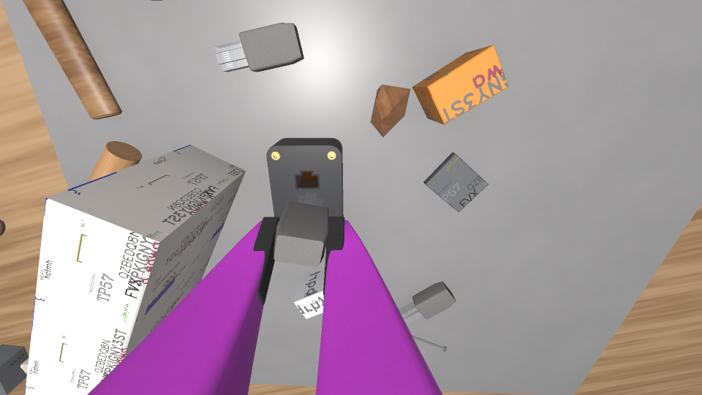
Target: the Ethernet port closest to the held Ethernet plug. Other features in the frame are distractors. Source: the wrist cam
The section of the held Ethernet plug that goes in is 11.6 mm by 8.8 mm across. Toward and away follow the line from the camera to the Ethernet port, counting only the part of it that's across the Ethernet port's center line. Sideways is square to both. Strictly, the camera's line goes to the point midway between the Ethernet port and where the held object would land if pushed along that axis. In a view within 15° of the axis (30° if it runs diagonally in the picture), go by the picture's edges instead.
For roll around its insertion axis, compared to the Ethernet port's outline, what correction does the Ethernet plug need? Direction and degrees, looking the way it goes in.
Counterclockwise 12°

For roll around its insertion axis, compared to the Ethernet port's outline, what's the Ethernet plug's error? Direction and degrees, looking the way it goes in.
Clockwise 12°

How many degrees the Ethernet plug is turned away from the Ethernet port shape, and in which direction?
12° clockwise

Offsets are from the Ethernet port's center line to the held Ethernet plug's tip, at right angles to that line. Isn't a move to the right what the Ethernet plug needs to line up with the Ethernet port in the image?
No

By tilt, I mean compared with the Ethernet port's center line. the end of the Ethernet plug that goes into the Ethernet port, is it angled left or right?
left

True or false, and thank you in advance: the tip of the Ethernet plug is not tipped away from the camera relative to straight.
False
